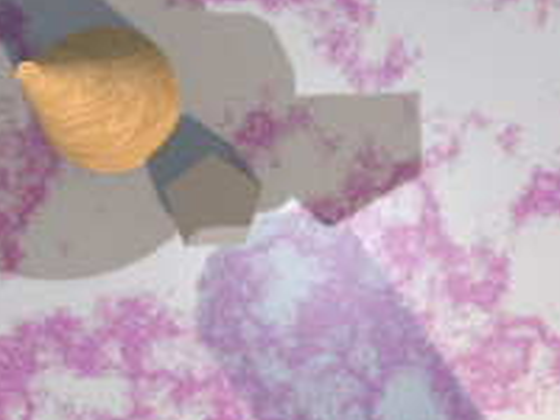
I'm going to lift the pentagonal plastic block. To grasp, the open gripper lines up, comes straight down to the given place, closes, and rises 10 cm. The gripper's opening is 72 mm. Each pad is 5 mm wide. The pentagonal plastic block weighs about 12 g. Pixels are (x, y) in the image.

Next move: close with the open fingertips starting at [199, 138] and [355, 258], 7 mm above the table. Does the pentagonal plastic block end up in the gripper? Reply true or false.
false
